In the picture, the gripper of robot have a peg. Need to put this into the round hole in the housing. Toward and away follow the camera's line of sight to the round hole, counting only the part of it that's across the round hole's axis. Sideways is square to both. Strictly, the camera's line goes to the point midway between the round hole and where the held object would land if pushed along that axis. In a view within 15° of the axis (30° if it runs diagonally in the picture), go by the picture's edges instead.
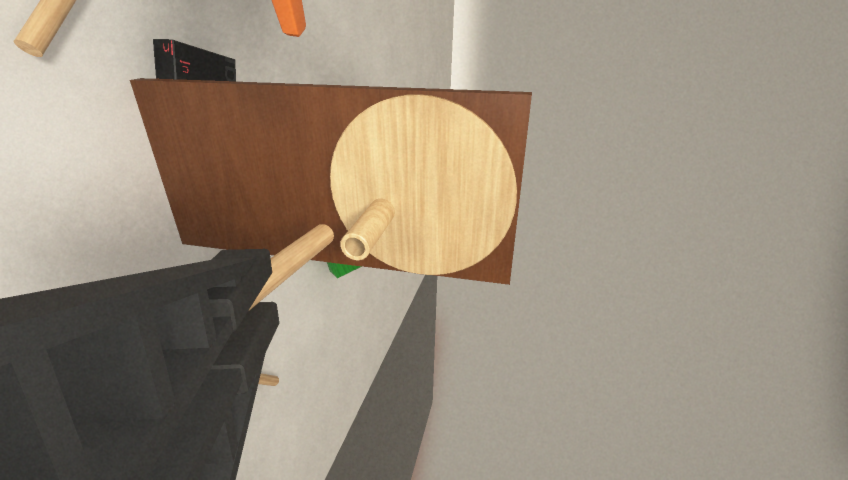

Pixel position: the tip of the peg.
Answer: x=323, y=234
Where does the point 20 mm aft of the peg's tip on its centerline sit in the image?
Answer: x=298, y=253
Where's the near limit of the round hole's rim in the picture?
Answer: x=360, y=241
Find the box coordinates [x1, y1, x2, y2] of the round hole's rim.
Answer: [344, 238, 364, 256]
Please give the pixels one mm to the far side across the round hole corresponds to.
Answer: 2.0
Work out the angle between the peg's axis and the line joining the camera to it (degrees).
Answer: 32°
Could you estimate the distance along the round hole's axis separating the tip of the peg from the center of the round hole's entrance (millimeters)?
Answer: 5 mm
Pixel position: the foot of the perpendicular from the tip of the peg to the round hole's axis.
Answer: x=349, y=253
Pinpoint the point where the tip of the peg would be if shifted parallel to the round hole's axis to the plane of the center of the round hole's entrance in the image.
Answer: x=329, y=228
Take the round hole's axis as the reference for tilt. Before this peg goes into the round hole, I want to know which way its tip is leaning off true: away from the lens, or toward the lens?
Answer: Away from the lens
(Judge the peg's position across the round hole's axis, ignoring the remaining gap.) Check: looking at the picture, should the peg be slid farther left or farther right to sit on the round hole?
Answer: Farther right
